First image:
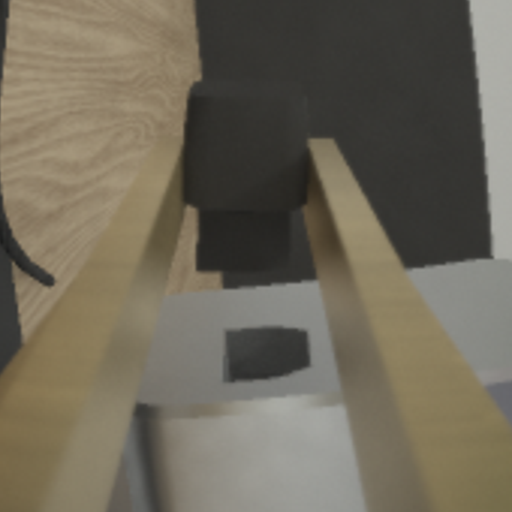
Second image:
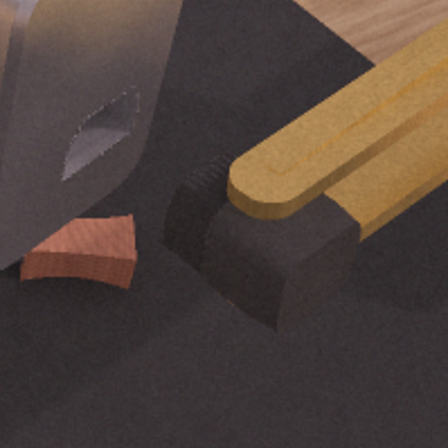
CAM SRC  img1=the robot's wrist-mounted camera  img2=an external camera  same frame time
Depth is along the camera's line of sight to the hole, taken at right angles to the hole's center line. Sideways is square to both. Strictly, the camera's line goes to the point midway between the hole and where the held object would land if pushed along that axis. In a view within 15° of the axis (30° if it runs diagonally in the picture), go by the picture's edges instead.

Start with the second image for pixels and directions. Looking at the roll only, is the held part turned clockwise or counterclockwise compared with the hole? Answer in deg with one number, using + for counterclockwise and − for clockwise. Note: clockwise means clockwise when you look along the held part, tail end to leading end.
0
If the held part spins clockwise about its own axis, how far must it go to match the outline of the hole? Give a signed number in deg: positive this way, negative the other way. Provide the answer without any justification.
0
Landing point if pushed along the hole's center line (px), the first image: (254, 364)
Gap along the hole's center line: 21 mm
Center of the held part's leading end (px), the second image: (200, 192)
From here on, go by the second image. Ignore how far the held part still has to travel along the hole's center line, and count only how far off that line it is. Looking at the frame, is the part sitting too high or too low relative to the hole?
Too high
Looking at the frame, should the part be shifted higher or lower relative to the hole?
Lower
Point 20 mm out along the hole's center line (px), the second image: (183, 193)
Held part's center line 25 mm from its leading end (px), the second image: (307, 269)
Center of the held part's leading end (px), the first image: (243, 253)
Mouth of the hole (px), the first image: (266, 351)
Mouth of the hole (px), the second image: (103, 130)
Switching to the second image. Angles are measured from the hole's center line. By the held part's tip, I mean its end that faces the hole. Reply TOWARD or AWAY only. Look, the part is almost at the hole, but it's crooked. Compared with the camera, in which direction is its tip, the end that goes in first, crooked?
AWAY
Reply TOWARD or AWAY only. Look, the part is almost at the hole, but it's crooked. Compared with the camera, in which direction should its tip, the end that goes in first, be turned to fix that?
TOWARD
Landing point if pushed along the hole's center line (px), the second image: (116, 127)
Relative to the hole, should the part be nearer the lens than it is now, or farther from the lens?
Nearer
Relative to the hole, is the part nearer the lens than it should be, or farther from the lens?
Farther
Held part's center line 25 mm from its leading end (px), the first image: (246, 104)
